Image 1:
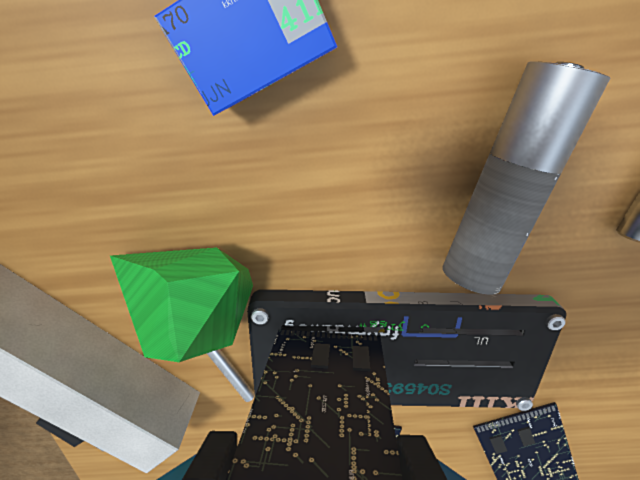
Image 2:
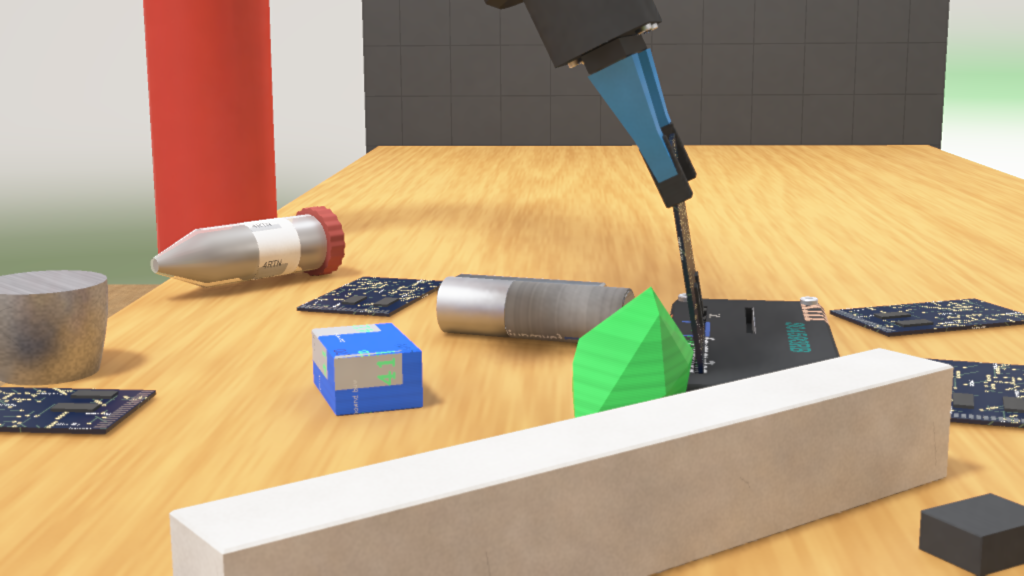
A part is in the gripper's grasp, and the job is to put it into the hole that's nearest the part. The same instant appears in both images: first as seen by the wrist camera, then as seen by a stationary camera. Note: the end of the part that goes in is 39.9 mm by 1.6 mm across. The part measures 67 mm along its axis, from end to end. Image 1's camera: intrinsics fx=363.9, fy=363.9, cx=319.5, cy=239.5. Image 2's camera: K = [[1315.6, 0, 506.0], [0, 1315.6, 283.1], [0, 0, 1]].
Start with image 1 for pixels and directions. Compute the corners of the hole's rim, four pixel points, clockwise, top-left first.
(281,325), (385,327), (384,333), (281,331)
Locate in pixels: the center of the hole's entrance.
(333,329)
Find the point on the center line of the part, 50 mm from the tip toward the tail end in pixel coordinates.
(319,435)
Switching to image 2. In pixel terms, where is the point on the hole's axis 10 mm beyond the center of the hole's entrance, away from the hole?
(699,325)
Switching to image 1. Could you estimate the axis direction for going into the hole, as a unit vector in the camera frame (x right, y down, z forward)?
[0.01, -0.44, 0.90]
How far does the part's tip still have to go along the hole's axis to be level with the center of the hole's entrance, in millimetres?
1.6 mm
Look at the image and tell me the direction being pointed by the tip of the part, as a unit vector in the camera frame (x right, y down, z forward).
[0.08, -0.29, 0.96]
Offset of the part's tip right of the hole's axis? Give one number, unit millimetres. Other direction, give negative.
-1.8
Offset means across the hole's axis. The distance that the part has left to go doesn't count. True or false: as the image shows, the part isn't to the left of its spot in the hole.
False
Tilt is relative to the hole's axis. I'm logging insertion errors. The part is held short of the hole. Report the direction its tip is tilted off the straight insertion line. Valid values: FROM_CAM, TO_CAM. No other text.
FROM_CAM
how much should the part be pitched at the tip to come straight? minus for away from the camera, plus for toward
+10°
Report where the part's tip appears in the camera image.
(328,333)
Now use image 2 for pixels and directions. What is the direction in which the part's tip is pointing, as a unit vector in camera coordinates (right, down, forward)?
[0.18, 0.96, 0.23]
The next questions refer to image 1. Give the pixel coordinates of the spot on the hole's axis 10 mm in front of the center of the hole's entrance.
(334,347)
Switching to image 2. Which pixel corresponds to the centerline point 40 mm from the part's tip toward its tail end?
(683,230)
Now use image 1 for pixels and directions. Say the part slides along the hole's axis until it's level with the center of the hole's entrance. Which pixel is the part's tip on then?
(328,331)
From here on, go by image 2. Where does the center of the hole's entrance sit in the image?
(699,356)
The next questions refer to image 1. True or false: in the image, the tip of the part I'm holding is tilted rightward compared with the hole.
True
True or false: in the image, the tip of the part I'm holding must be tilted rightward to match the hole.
False
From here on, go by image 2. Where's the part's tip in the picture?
(702,353)
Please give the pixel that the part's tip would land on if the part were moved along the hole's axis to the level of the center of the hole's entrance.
(702,358)
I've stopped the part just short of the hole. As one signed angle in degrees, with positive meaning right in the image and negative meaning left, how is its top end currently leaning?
-10°
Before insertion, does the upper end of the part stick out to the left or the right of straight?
left
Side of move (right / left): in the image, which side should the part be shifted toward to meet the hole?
Left
